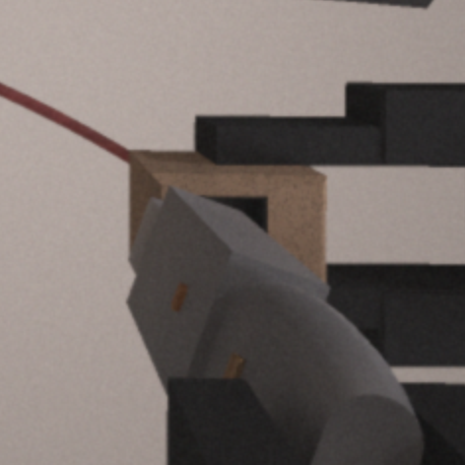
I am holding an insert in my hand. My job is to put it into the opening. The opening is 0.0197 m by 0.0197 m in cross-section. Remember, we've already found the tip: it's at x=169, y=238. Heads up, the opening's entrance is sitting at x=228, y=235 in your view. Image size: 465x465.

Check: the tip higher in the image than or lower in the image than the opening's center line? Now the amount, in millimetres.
Lower, 0.3 mm
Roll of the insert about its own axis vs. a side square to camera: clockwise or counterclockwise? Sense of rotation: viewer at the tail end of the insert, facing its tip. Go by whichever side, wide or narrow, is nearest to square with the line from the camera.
Counterclockwise
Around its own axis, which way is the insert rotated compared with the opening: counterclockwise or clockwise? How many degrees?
Clockwise, 20°
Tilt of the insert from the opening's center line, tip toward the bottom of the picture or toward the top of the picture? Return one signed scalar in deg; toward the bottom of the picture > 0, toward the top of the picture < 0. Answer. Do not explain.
0
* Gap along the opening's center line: 1.6 mm
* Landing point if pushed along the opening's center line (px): x=167, y=235
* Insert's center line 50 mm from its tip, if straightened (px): x=249, y=346
